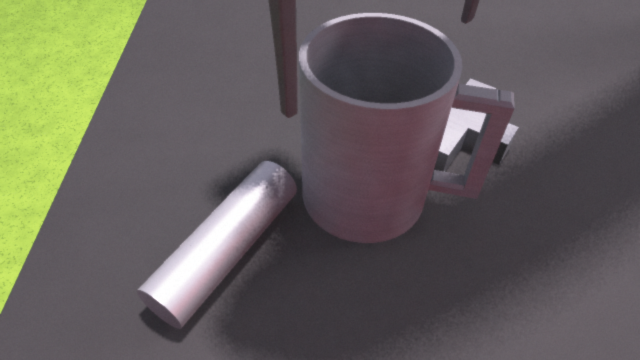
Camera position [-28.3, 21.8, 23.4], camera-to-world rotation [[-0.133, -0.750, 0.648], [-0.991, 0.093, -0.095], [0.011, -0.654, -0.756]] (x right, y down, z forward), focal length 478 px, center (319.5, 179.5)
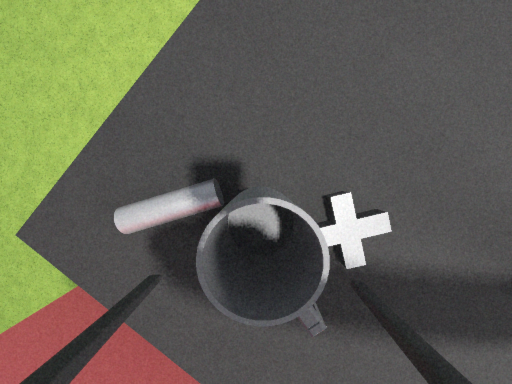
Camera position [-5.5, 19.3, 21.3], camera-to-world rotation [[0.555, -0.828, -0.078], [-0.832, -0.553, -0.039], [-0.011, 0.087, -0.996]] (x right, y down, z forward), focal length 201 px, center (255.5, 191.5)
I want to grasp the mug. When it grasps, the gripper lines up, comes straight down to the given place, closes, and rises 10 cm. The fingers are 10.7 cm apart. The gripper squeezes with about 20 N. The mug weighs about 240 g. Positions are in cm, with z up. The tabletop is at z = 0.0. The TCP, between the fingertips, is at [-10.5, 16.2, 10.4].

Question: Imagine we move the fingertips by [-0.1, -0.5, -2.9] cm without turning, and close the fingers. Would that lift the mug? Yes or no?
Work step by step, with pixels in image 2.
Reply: Open fingertips: [185, 262] and [336, 266]
Their height above the table: 7.6 cm
Way in: clear.
The fingers overlap it by 2.6 cm from their tips.
Width at the pads: 7.2 cm
Once gripped, the pads press on it about 20° from head-on.
Weight: about 240 g
Center of mass: [265, 239], 0.7 cm horizontally from the middle of where it's gripped
The pads can hold that.
Answer: Yes
